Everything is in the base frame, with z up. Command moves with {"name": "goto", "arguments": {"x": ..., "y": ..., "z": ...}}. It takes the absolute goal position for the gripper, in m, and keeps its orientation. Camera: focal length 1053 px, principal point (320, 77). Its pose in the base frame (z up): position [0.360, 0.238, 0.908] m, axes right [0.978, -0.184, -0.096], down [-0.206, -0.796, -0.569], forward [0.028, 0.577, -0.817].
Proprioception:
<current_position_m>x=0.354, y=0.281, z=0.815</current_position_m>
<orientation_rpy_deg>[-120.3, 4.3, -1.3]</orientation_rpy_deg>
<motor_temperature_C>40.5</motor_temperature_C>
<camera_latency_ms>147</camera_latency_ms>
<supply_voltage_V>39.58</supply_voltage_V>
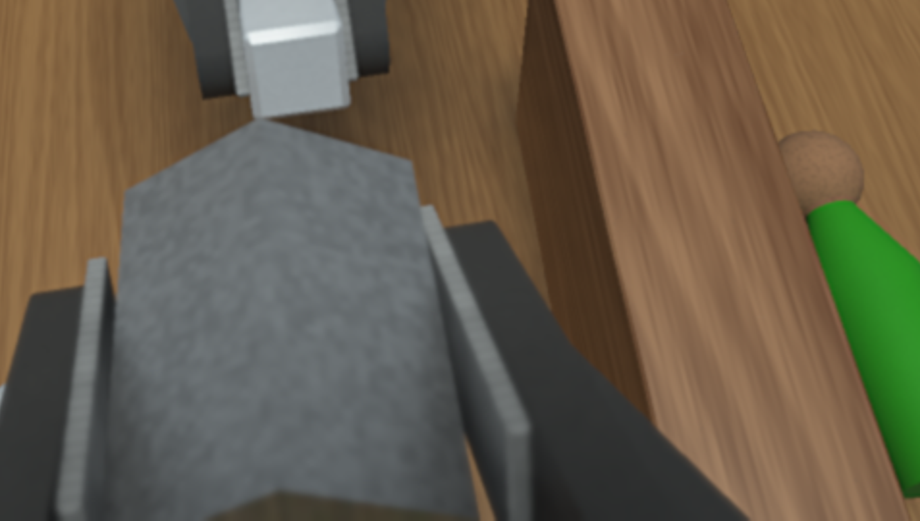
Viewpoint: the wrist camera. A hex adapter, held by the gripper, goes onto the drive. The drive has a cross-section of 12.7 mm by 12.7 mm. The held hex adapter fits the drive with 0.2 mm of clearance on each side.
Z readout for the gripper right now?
0.815 m
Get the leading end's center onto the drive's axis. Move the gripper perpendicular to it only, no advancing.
{"name": "goto", "arguments": {"x": 0.359, "y": 0.281, "z": 0.814}}
